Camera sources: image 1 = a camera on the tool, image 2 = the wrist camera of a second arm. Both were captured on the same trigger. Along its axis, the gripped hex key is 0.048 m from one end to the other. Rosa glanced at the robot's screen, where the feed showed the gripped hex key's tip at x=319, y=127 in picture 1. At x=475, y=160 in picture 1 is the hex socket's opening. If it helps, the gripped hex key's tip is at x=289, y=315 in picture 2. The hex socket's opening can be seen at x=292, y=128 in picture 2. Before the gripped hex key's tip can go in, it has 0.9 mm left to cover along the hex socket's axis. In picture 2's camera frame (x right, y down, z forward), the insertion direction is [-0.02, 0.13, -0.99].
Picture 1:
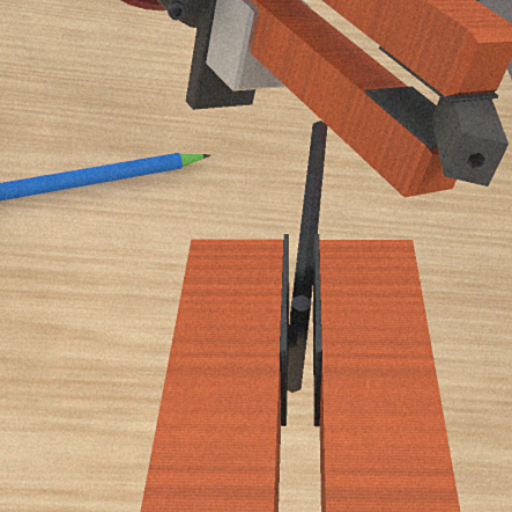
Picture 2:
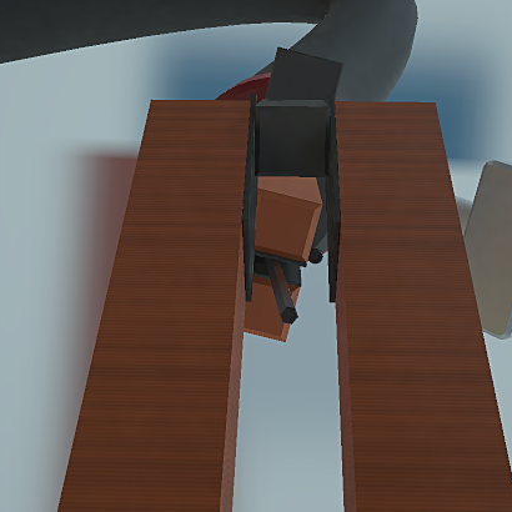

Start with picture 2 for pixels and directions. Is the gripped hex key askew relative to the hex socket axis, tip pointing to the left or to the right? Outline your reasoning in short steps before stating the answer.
Tip at x=289, y=315
30 mm back along its center line: x=276, y=274
If it were straight, that would be at x=289, y=270
The difference has a component of 13.2 px to the left
At about 5.07 px/mm, that's 13.2 / 5.07 = 2.6 mm
Its back end leans asin(2.6 / 30) = 5° that way, so its tip points to the right
Answer: right

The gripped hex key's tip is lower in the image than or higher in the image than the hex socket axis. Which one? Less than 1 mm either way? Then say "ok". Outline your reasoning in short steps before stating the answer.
Tip at x=289, y=315, hex socket at x=292, y=128
Gap along the axis ≈ 0.9 mm
Pushed straight in, it lands at x=288, y=317
Its miss has a component of 188.7 px toward the bottom of the picture
Scale that way ≈ 6.27 px/mm
Offset = 188.7 / 6.27 = 30.1 mm
Answer: lower

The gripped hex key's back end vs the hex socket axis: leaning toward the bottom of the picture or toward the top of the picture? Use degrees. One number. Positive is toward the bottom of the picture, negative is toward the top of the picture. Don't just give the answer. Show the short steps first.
Tip at x=289, y=315
30 mm back along its center line: x=276, y=274
If it were straight, that would be at x=289, y=270
The difference has a component of 4.5 px toward the bottom of the picture
At about 4.95 px/mm, that's 4.5 / 4.95 = 0.9 mm
Its back end leans asin(0.9 / 30) = 2° that way, so its tip points toward the top of the picture
Answer: 2

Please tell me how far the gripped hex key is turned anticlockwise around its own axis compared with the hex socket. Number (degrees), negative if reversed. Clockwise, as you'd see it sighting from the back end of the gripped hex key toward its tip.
10

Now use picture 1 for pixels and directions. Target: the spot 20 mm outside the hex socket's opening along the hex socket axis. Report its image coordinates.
x=494, y=221

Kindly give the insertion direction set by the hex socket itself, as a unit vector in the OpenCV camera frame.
[0.05, -0.66, 0.75]

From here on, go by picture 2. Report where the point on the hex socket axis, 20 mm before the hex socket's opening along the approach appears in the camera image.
x=292, y=120

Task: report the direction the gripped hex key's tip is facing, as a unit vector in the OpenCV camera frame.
[0.06, 0.10, -0.99]

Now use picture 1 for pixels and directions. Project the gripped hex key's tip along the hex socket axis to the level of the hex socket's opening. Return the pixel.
x=319, y=125
